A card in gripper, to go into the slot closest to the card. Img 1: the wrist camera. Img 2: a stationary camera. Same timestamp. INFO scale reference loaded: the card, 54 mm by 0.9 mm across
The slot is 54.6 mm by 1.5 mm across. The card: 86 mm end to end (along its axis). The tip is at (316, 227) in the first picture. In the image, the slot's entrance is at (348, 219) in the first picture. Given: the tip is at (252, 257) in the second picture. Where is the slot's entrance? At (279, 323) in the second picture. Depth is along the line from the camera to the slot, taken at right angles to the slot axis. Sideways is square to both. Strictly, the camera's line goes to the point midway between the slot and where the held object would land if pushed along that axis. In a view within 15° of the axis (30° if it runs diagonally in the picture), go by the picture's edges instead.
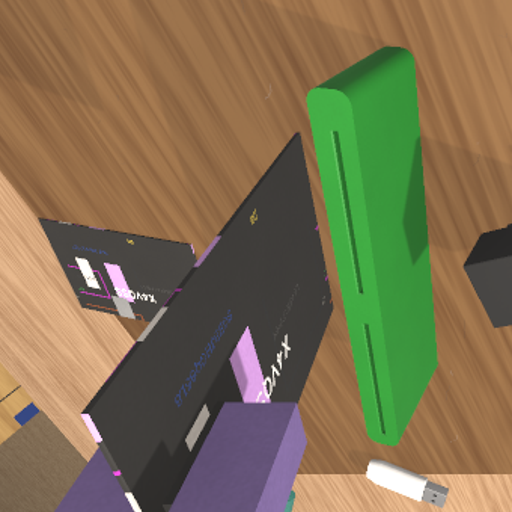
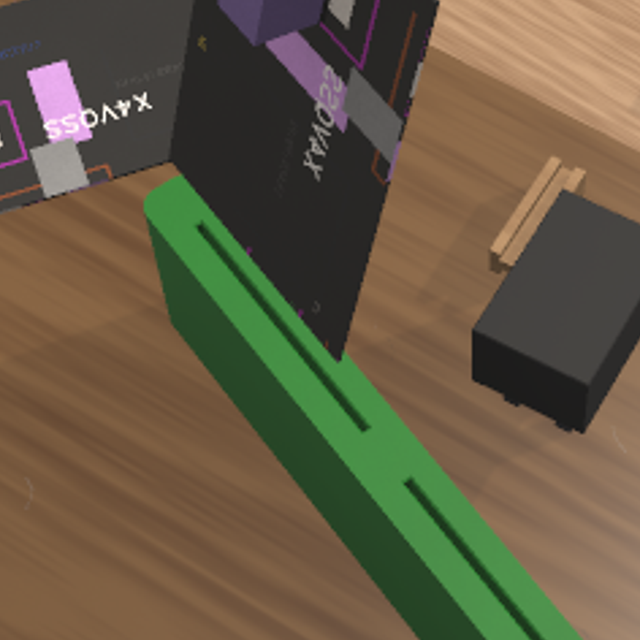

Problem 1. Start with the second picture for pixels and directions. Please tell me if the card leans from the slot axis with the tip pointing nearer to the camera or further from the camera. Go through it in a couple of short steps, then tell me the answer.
Tip at (252, 257)
50 mm back along its center line: (294, 59)
If it were straight, that would be at (225, 93)
The difference has a component of 30.9 px further from the camera
At about 5.0 px/mm, that's 30.9 / 5.0 = 6.2 mm
Its tail end leans asin(6.2 / 50) = 7° that way, so its tip points nearer to the camera
So: nearer
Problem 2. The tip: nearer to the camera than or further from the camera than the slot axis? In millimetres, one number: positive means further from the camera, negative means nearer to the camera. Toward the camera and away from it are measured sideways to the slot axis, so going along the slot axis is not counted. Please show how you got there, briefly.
The second picture: tip at (252, 257), slot at (279, 323)
The first picture: tip at (316, 227), slot at (348, 219)
Let g be the gap along the axis, d the offset away from the second picture's camera, and s the offset to the right in the second picture
s ≈ -3.1 mm
In the second picture it looks 12.5 mm out along the axis: 0.5 g + 0.86 d + 0.01 s = 12.5
In the first picture it looks 7.1 mm out along the axis: 0.68 g - 0.7 d - 0.21 s = 7.1
Solving: g = 15.3 mm, d = 5.7 mm
So: 5.7
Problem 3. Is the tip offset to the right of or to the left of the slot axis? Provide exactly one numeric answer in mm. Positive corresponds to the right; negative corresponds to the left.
-3.1
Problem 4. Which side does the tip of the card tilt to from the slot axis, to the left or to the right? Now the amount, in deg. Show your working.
Tip at (252, 257)
50 mm back along its center line: (294, 59)
If it were straight, that would be at (225, 93)
The difference has a component of 74.2 px to the right
At about 6.23 px/mm, that's 74.2 / 6.23 = 11.9 mm
Its tail end leans asin(11.9 / 50) = 14° that way, so its tip points to the left
So: 14 degrees left
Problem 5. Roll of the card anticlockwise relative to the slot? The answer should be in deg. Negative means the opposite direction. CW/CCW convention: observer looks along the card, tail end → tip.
0
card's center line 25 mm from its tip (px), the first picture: (288, 284)
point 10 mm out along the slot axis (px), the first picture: (331, 237)
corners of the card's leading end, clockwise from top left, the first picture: (297, 136), (301, 136), (333, 303), (330, 303)
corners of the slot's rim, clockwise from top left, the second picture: (197, 229), (204, 225), (366, 423), (359, 428)
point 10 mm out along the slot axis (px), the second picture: (275, 296)
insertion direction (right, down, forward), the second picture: [-0.01, 0.52, 0.85]
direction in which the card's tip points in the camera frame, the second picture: [-0.22, 0.64, 0.74]
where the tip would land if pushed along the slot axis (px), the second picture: (259, 300)
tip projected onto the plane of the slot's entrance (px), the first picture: (344, 200)
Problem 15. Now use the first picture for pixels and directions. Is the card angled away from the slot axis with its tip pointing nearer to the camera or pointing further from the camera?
further
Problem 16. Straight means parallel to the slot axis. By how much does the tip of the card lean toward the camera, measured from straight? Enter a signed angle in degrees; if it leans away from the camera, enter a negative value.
-11°
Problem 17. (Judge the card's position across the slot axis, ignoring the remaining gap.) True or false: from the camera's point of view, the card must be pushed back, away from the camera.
True
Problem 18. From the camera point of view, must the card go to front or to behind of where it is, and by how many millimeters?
To behind, 4.4 mm
